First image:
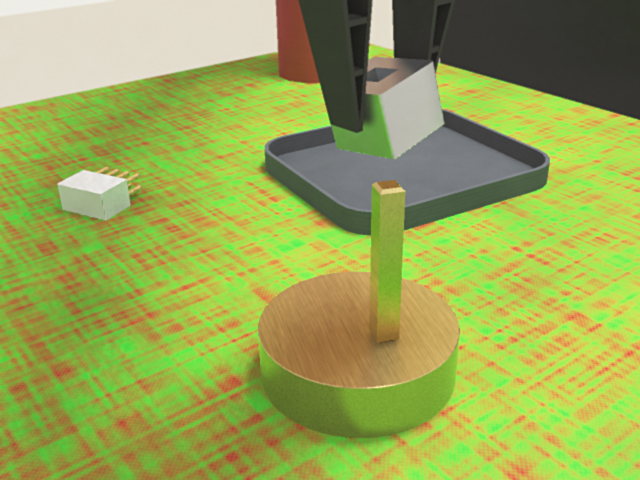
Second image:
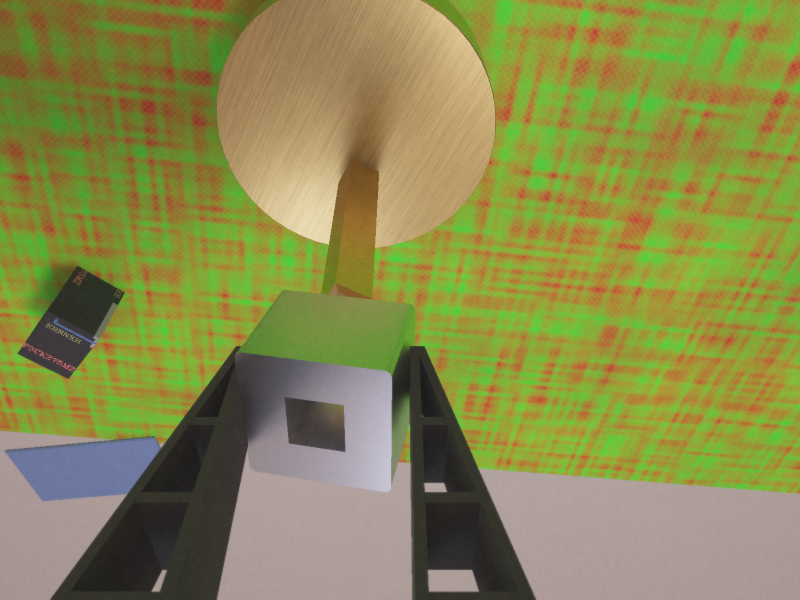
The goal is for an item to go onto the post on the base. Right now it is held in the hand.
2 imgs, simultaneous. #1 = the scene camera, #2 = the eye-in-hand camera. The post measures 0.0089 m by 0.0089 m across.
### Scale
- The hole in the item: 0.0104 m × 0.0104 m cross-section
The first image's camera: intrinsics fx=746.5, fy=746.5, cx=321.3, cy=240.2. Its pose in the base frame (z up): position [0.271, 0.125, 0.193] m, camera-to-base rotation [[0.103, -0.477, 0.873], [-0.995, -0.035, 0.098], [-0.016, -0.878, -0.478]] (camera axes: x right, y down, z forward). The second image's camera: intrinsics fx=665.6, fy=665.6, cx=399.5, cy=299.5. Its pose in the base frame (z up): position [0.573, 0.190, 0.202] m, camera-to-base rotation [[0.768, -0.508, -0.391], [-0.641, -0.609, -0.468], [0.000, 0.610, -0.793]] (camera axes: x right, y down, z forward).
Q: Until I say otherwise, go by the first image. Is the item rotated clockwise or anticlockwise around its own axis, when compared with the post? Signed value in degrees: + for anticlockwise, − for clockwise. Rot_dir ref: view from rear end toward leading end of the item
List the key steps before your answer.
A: Across its leading end, its midline runs from (364, 154) to (415, 119)
Matched to the post, that would run from (353, 149) to (426, 123)
So it's rolled about 29° anticlockwise
So: 29
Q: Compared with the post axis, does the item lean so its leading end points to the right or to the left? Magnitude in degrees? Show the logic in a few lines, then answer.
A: Leading end at (390, 136)
20 mm back along its center line: (377, 80)
If it were straight, that would be at (392, 77)
The difference has a component of 14.2 px to the left
At about 3.13 px/mm, that's 14.2 / 3.13 = 4.5 mm
Its rear end leans asin(4.5 / 20) = 13° that way, so its leading end points to the right
So: 13° right
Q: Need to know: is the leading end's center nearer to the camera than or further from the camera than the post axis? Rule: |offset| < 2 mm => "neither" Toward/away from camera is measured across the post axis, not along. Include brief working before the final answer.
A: The first image: leading end at (390, 136), post at (388, 184)
The second image: leading end at (348, 353), post at (344, 308)
Let g be the gap along the axis, d the offset away from the first image's camera, and s the offset to the right in the first image
s ≈ 0.1 mm
In the first image it looks 16.1 mm out along the axis: 0.91 g + 0.41 d = 16.1
In the second image it looks 8.9 mm out along the axis: 0.62 g - 0.58 d + 0.52 s = 8.9
Solving: g = 16.6 mm, d = 2.5 mm
So: further
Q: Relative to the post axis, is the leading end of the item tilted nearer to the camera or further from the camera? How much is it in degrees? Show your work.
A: If it were straight, the item would be seen about 69° from end-on
It's seen about 66° from end-on
Its rear end leans 69 - 66 = 3° nearer to the camera, so its leading end points further from the camera
So: 3° further
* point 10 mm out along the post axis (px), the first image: (389, 157)
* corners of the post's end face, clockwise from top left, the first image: (376, 182), (394, 179), (400, 187), (382, 189)
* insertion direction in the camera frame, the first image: [0.02, 0.88, 0.48]
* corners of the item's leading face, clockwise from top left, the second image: (280, 288), (416, 303), (412, 414), (289, 397)
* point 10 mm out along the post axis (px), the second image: (341, 338)
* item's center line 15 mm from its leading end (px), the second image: (327, 400)
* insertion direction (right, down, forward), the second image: [0.00, -0.61, 0.79]
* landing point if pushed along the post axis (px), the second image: (353, 302)
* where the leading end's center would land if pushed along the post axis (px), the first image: (389, 181)
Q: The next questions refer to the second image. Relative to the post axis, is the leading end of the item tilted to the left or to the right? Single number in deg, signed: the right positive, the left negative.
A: 12
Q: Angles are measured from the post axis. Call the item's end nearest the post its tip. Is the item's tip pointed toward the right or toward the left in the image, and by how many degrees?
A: Toward the right, 12°
